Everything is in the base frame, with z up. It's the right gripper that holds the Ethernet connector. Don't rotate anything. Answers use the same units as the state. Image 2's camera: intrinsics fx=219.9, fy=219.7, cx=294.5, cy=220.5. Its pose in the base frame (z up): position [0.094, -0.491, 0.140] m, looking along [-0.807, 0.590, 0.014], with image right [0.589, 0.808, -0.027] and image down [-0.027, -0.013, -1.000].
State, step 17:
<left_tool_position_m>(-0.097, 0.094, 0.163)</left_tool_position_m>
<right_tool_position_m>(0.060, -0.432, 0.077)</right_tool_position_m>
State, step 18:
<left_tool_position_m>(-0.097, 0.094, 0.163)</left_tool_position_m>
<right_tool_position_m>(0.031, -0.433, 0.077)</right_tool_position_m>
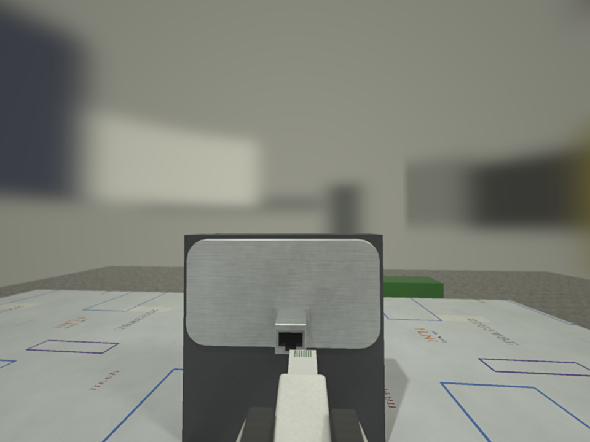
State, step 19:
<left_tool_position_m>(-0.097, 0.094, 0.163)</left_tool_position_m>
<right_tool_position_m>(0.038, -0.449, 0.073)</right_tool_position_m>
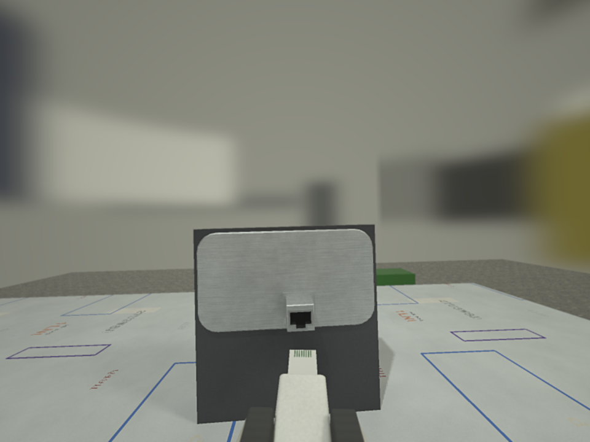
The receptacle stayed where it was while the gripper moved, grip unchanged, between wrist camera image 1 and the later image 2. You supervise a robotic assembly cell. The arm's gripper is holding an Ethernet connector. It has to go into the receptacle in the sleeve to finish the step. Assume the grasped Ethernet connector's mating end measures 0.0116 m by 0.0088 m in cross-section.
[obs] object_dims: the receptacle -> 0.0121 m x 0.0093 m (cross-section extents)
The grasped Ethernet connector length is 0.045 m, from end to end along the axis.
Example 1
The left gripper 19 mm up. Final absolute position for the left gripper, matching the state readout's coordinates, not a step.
(-0.097, 0.094, 0.182)
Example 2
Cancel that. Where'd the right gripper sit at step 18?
(0.031, -0.433, 0.077)
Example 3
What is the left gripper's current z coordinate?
0.163 m
